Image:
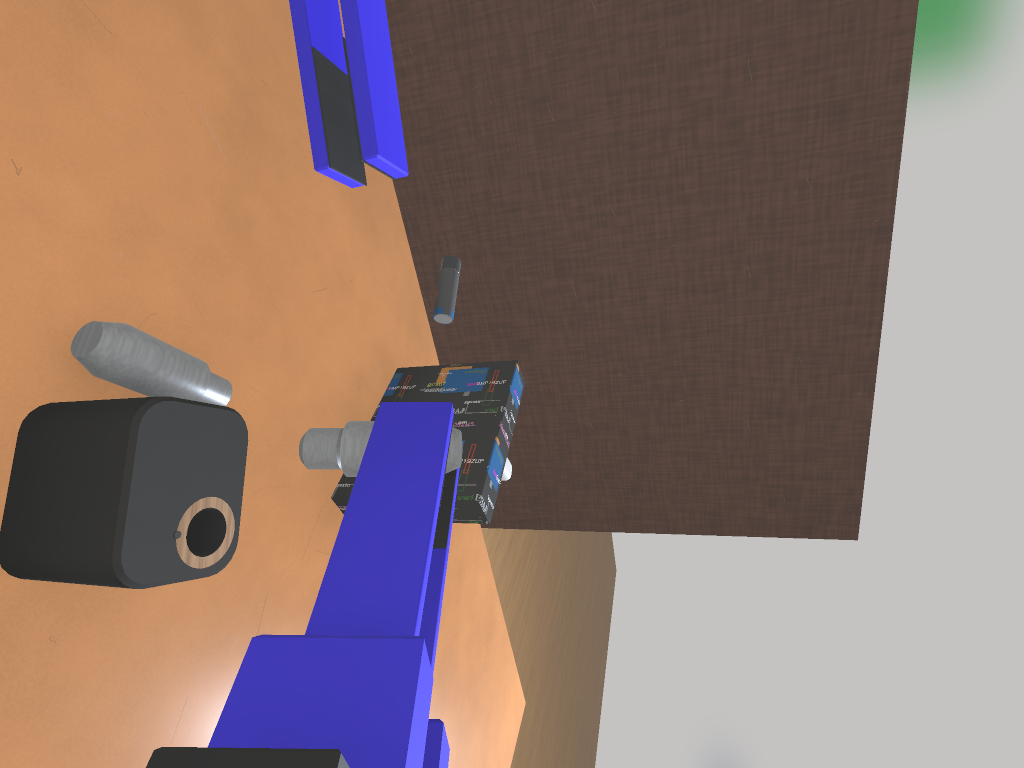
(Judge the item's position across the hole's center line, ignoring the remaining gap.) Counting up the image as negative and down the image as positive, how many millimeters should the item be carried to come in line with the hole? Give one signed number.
+23.9 mm
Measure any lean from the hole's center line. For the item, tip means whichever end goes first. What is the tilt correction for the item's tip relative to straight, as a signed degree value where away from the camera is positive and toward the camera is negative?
+16°
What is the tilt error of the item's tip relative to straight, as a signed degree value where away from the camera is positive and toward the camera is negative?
-16°
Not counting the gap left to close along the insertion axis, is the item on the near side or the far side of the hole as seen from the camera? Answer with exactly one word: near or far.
far
